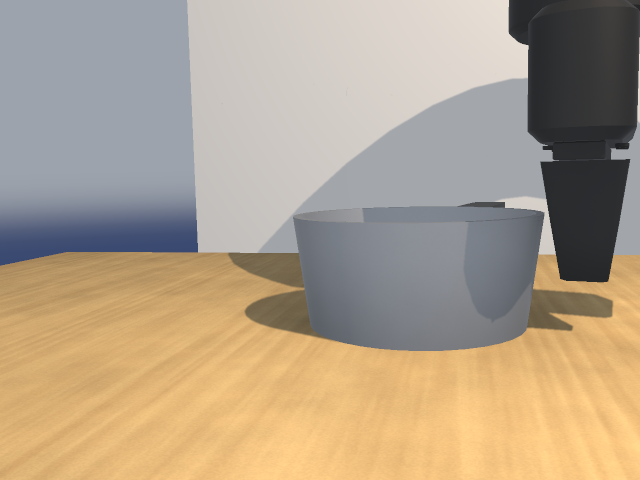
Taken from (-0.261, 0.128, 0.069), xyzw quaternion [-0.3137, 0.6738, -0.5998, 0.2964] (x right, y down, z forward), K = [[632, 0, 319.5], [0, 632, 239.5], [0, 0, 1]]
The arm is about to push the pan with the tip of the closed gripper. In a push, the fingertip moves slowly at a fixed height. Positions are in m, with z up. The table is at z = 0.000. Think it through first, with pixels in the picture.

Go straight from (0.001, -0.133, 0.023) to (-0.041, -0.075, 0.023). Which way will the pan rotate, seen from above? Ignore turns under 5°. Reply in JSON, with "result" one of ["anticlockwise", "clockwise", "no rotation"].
Center of mass: (422, 274)
Path: (388, 251) to (364, 270)
Looking along the push, its line passes 0.027 m right of the center of mass.
Pushing on the right turns it counterclockwise.
Answer: {"result": "anticlockwise"}
